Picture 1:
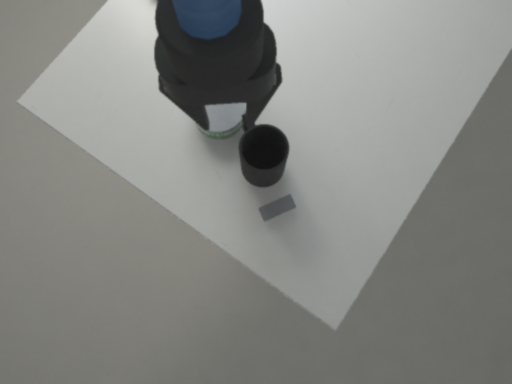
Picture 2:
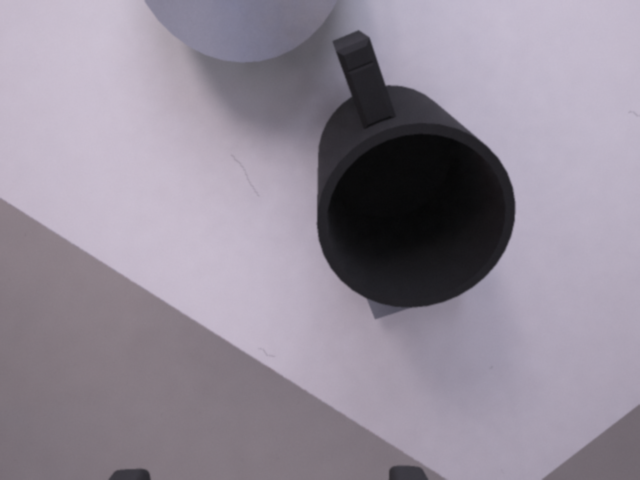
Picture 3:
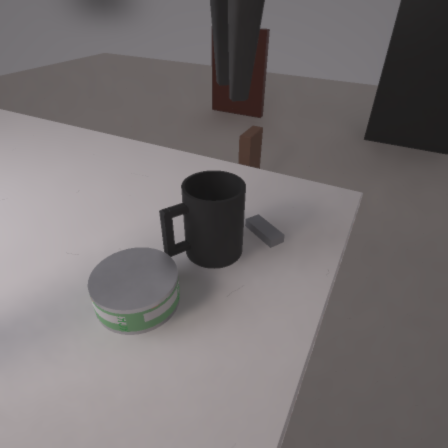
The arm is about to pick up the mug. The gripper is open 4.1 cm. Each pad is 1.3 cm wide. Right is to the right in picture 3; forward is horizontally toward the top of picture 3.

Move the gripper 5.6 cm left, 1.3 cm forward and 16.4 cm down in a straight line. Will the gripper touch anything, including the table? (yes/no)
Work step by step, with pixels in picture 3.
Path of the gripper's tip: (231, 91) to (177, 242)
Height above the table: 19.7 cm to 3.2 cm
After 11.4 cm, a finger hits the mug at (184, 191).
Answer: yes
